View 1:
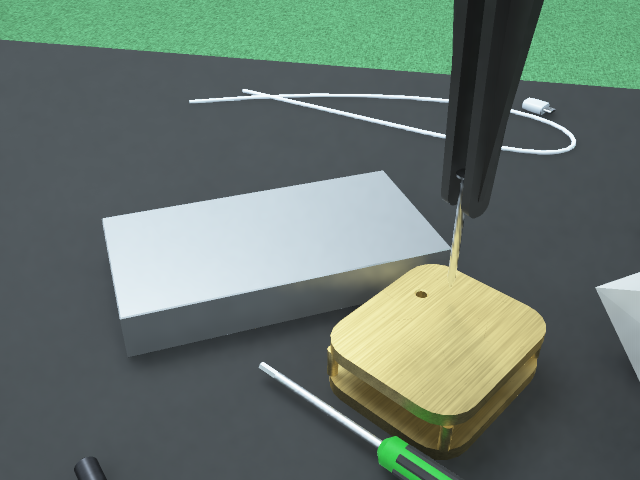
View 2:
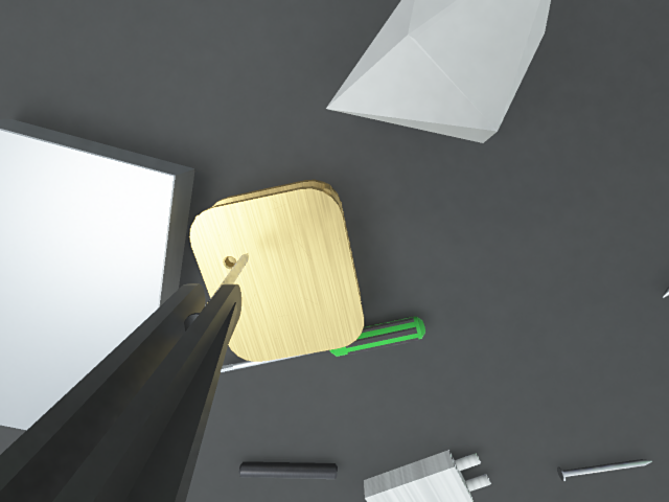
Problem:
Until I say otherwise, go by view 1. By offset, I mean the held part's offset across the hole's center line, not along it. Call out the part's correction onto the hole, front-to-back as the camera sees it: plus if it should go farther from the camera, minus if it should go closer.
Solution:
+2 mm
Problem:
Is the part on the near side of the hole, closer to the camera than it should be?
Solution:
Yes
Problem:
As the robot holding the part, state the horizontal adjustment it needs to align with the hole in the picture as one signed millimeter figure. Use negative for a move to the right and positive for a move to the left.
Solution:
+13 mm
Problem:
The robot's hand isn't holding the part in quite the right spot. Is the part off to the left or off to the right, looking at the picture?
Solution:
It's off to the right.
